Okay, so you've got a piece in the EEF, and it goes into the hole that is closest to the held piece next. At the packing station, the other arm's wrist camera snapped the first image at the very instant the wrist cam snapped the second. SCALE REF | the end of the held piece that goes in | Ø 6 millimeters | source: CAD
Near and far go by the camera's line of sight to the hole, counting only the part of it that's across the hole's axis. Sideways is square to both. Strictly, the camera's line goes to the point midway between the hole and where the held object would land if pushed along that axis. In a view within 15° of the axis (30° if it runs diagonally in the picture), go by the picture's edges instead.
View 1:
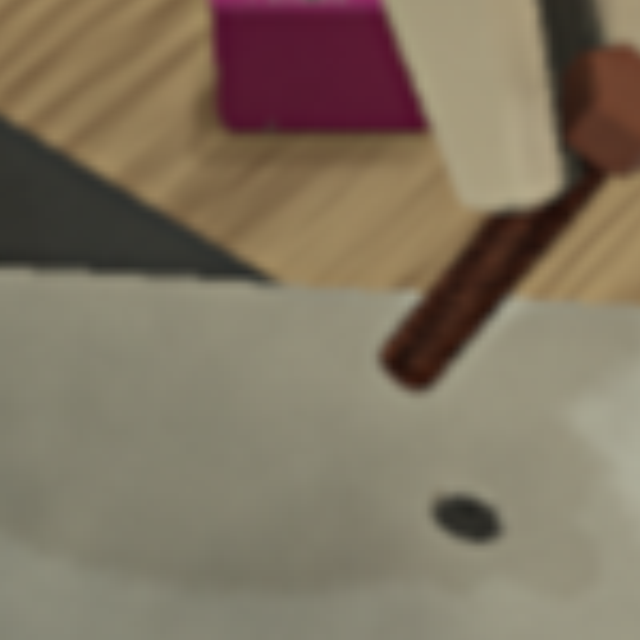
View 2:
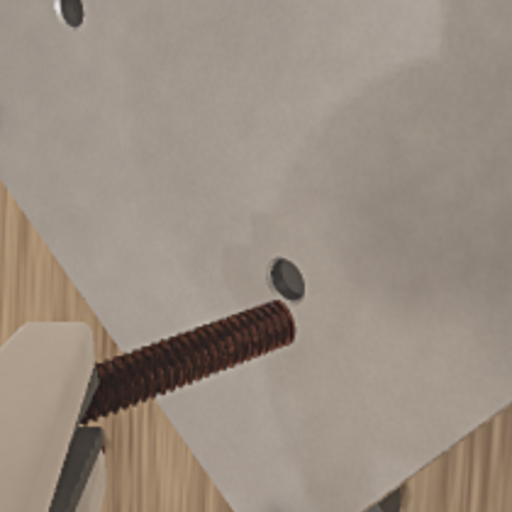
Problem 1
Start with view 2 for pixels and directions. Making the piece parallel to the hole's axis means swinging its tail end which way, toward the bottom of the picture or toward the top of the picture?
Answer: Down

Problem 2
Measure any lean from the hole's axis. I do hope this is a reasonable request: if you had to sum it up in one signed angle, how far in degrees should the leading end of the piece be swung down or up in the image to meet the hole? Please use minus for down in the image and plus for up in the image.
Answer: +10°

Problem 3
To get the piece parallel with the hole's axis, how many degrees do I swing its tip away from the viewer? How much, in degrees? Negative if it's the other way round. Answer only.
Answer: +13

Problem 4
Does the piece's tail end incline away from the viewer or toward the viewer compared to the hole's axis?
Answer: Away

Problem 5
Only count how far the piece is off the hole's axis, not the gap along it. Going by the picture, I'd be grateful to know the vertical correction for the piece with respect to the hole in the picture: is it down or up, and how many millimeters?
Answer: Up, 4.4 mm

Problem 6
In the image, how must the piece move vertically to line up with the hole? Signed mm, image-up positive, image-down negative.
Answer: +4.4 mm

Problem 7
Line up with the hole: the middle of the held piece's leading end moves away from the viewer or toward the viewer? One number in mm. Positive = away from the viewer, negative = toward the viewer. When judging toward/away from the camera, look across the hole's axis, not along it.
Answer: +8.5

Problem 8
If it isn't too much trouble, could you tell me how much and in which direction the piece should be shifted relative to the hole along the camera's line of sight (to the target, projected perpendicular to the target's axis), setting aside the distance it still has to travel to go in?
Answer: 8.5 mm away from the camera

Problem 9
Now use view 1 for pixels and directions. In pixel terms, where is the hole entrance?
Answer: [469, 514]

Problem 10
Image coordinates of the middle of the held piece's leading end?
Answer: [407, 366]

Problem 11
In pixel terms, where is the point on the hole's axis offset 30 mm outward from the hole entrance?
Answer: [568, 247]

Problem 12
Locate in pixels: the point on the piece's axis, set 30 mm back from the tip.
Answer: [585, 152]

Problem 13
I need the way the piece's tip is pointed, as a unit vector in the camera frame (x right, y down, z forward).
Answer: [-0.51, 0.62, 0.60]

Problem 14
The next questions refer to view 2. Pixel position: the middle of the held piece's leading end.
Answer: [283, 321]

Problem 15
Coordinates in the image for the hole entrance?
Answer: [285, 281]

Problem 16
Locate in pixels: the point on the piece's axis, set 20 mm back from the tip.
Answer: [131, 378]

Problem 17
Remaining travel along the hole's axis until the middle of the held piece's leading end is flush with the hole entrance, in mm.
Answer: 11.4 mm

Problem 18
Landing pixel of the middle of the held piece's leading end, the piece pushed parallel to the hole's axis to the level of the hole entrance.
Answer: [338, 286]

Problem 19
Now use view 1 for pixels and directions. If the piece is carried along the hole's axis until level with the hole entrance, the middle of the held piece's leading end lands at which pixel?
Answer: [373, 464]

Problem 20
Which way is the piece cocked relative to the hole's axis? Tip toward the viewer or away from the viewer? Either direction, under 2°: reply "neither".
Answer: Away

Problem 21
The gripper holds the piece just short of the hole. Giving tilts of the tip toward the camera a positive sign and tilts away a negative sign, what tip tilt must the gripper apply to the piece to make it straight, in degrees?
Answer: +7°

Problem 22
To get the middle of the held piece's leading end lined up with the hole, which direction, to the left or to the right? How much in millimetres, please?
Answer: Right, 9.4 mm

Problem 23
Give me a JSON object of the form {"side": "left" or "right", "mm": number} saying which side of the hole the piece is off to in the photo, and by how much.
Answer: {"side": "left", "mm": 9.4}
